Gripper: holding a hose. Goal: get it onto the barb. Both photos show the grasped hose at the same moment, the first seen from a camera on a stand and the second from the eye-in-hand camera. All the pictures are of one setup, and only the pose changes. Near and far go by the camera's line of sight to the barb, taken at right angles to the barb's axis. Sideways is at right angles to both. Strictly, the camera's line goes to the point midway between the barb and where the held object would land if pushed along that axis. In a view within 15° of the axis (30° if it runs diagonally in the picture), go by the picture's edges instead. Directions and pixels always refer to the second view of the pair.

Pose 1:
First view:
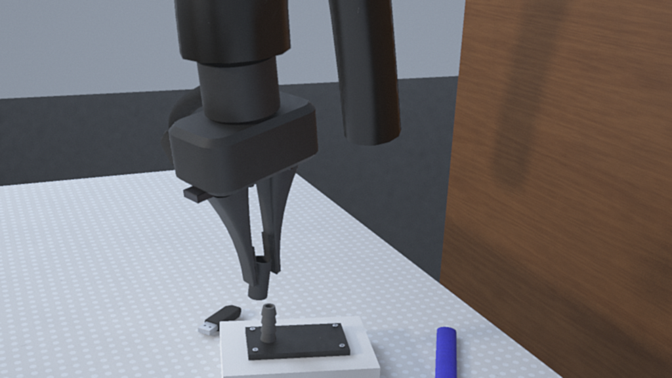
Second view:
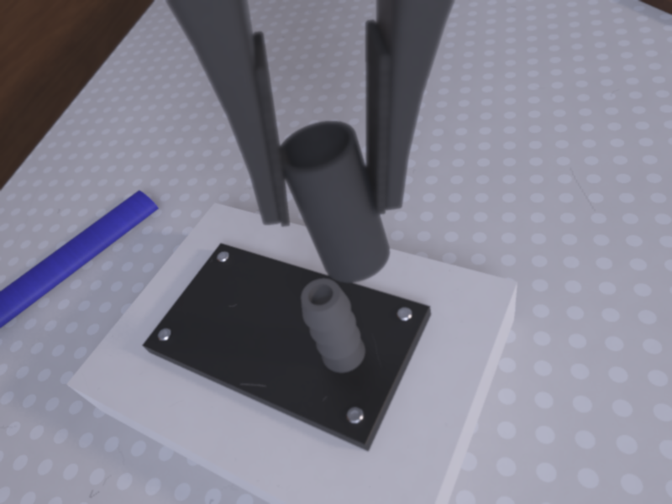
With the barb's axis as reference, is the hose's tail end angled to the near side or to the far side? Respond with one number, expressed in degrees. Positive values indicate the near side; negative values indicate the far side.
-4.5
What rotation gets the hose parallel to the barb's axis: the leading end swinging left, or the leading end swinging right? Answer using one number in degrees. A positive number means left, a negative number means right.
2.8
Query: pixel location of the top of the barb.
(320, 294)
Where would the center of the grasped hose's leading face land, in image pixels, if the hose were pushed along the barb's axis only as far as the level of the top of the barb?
(365, 287)

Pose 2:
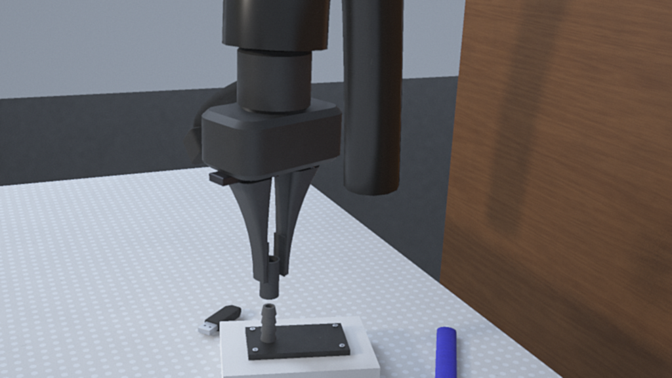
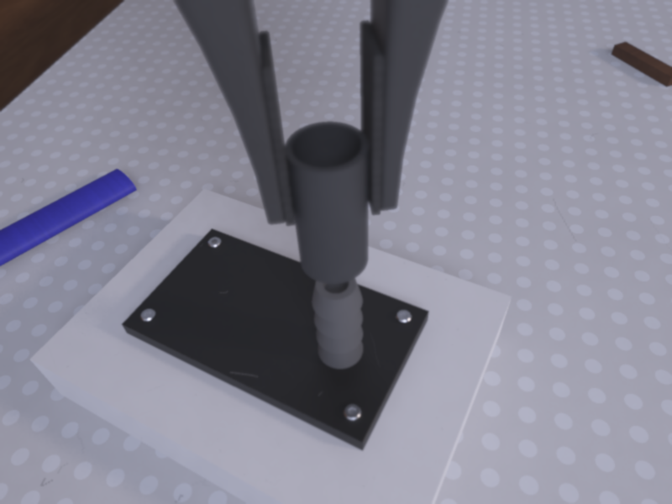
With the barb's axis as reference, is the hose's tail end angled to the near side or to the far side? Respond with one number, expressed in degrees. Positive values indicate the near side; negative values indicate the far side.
0.0
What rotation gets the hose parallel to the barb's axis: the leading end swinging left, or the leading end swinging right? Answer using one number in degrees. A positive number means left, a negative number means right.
0.0
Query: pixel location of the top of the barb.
(336, 283)
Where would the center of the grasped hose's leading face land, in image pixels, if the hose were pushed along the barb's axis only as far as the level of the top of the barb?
(336, 283)

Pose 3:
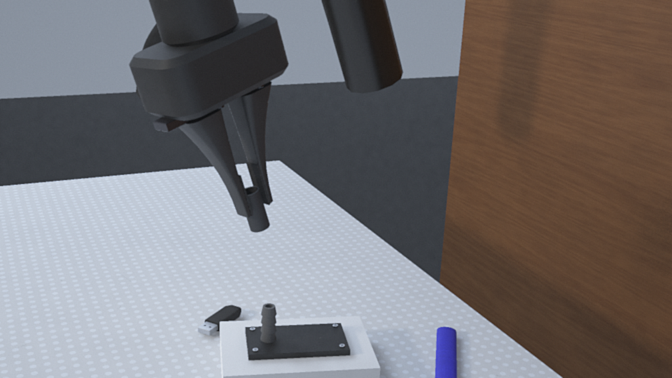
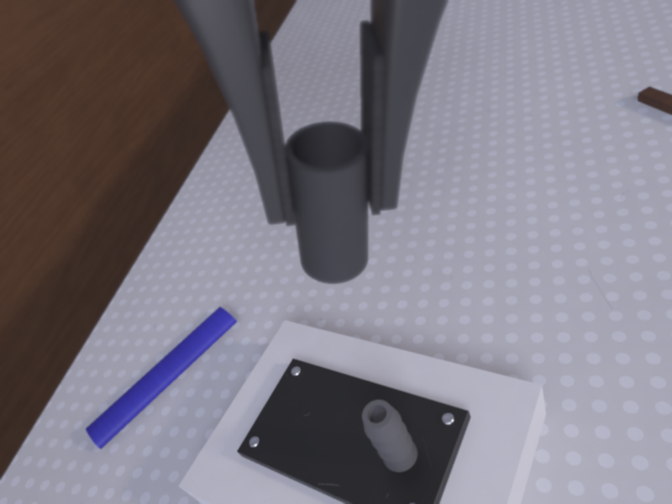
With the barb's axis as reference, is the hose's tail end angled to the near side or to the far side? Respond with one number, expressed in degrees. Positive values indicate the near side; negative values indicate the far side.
9.7
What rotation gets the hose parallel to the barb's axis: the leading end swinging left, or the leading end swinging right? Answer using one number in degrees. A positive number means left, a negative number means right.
-13.9
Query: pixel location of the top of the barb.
(377, 413)
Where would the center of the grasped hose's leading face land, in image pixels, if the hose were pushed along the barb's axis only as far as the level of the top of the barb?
(406, 407)

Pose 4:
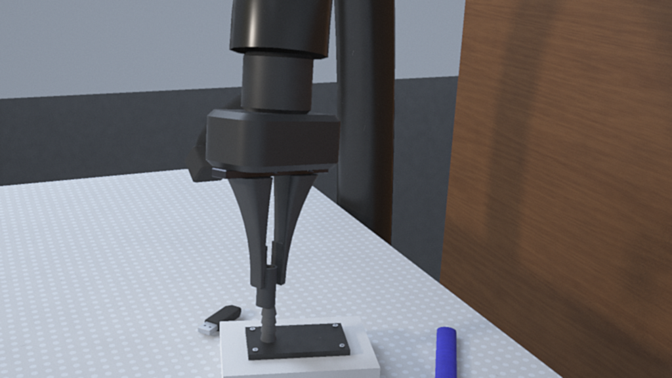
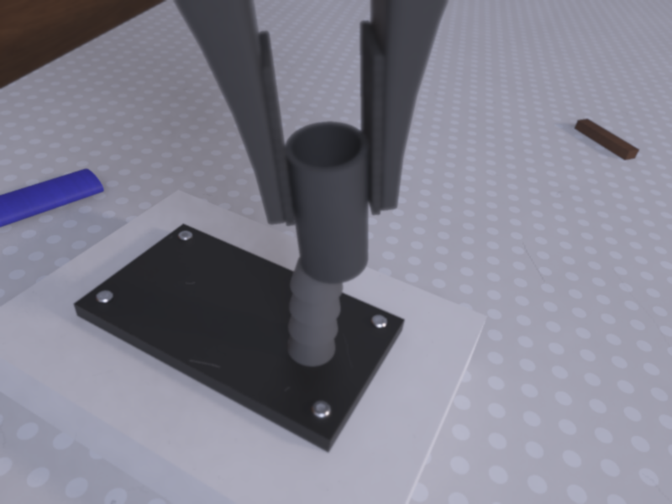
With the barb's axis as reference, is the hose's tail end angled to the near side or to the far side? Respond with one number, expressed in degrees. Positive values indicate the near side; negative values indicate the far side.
8.7
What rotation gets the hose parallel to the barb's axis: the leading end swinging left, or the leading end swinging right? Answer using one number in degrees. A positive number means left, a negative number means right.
7.0
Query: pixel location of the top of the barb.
(318, 263)
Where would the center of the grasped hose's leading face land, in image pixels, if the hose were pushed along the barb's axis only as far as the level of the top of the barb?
(333, 263)

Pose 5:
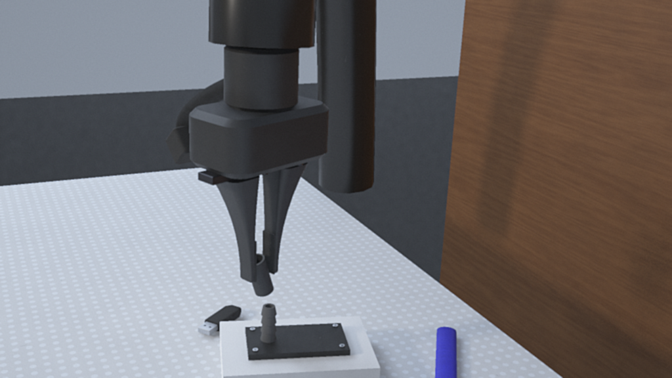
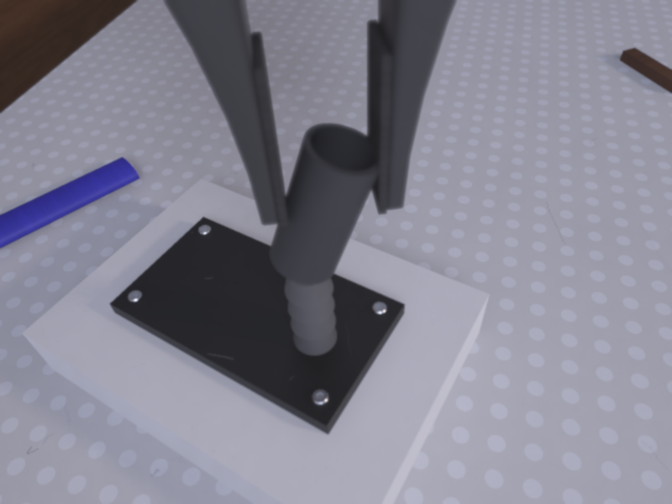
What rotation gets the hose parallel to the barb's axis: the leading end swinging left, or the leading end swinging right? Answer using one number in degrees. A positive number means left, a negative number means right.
-19.0
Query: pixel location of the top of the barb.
(306, 271)
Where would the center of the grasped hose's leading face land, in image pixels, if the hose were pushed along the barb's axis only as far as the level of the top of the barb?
(307, 289)

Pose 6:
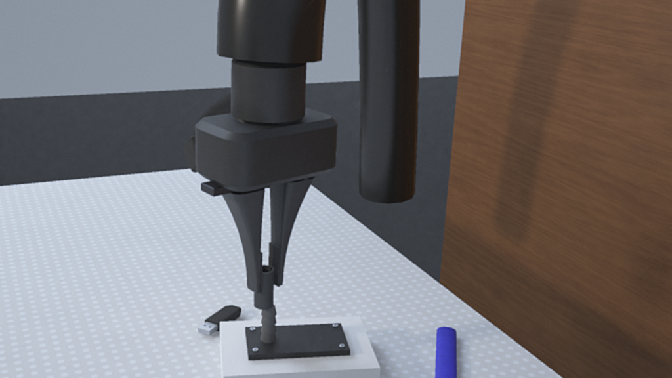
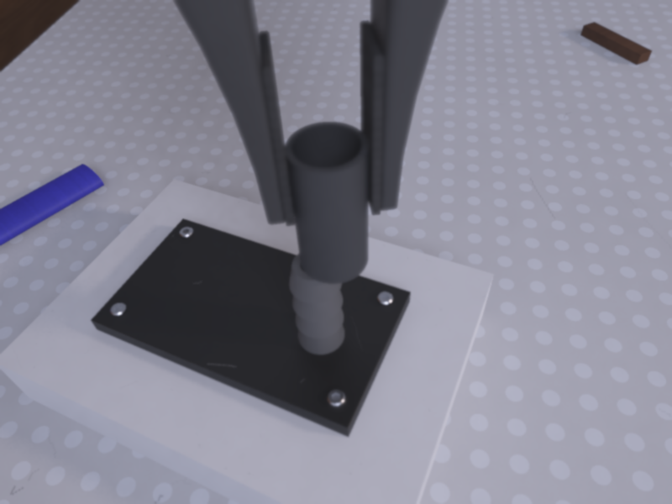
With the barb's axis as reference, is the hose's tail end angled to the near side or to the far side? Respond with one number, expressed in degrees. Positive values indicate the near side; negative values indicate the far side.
0.0
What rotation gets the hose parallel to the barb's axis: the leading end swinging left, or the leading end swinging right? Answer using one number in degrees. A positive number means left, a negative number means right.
0.0
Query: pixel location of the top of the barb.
(313, 263)
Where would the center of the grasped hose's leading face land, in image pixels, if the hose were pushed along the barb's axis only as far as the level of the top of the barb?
(334, 263)
